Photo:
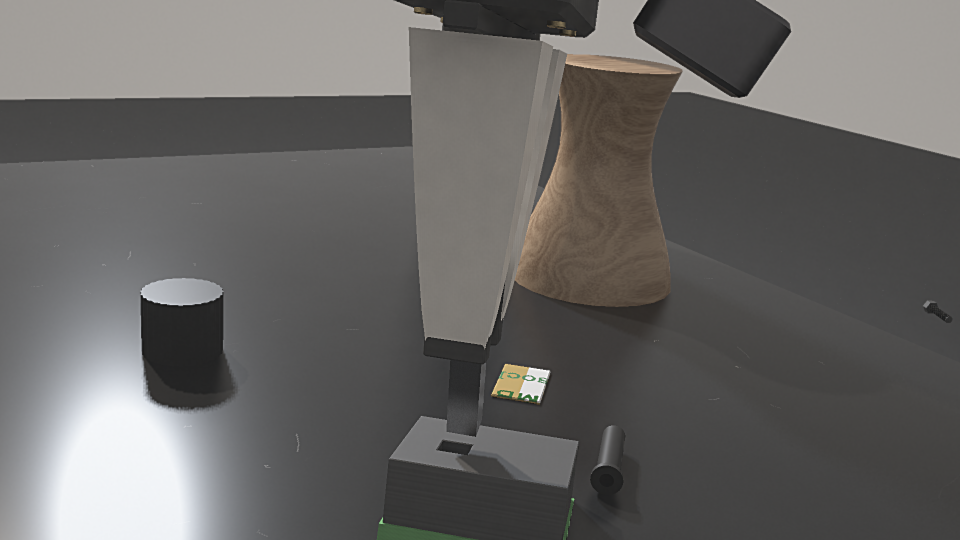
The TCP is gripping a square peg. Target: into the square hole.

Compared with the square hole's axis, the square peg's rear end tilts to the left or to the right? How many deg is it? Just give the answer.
Left, 2°

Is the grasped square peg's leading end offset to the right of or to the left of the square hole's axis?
Right

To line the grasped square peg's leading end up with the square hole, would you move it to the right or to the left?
Left

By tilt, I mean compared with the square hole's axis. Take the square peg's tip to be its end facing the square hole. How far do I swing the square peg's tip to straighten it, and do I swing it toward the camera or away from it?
18°, toward the camera

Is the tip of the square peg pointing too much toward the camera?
No

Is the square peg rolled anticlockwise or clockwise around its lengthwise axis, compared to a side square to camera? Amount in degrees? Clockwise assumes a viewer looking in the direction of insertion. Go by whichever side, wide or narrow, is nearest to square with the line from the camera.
Clockwise, 10°

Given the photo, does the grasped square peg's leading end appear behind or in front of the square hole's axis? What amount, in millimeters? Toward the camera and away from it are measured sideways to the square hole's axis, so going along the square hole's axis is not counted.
Behind, 1 mm

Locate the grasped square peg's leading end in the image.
[464, 425]

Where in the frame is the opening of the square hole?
[455, 447]

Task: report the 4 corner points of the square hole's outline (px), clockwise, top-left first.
[443, 439], [472, 444], [467, 454], [436, 449]

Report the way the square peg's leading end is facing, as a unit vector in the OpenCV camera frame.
[-0.06, 0.87, 0.49]

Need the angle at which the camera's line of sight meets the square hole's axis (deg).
70°

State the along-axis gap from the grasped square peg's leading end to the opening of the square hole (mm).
7 mm

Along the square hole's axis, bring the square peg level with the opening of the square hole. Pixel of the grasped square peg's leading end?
[461, 447]

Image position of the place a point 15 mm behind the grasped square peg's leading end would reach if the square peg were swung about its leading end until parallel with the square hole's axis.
[469, 379]
